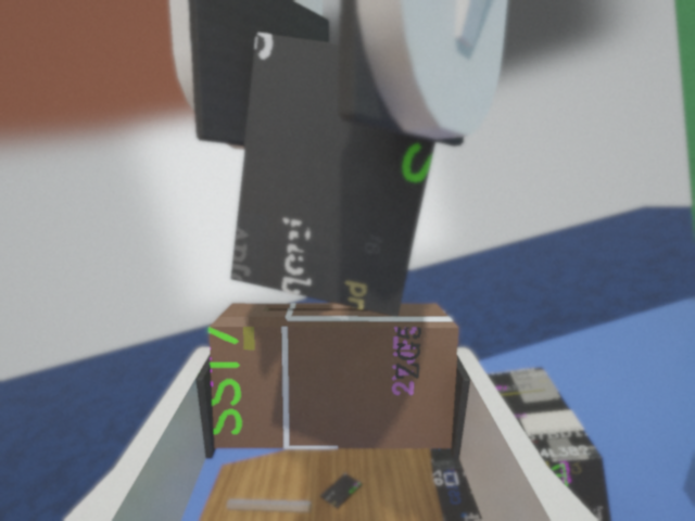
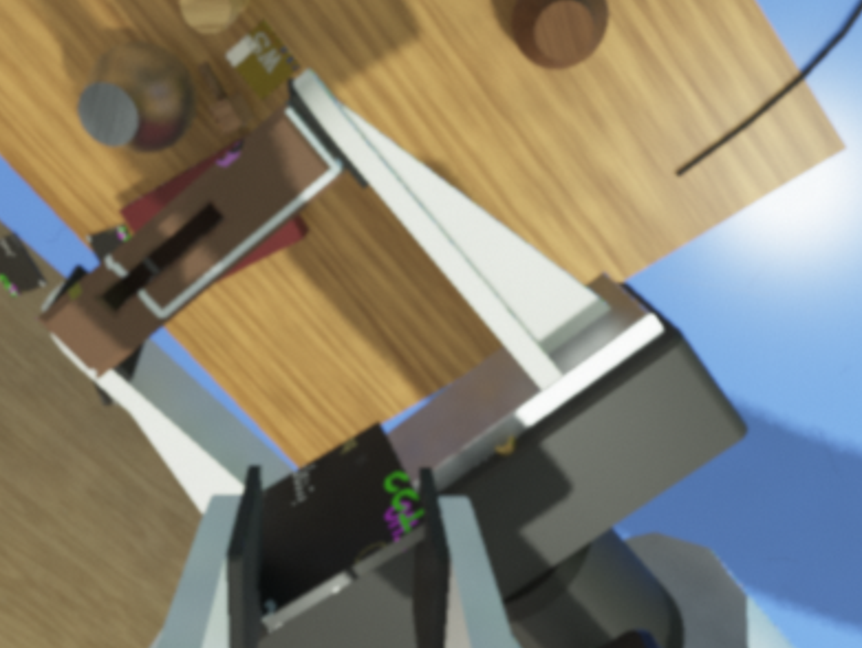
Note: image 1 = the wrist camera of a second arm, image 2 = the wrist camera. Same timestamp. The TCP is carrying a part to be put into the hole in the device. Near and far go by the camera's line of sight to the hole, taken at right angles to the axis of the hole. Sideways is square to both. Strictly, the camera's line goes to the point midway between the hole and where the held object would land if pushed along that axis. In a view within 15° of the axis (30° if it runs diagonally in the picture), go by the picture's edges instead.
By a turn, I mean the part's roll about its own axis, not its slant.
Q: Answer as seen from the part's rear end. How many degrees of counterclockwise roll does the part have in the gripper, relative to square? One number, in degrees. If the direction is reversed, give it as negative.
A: 31
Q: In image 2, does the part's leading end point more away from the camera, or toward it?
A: away
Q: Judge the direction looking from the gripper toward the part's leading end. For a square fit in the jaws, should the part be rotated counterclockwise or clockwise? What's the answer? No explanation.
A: clockwise
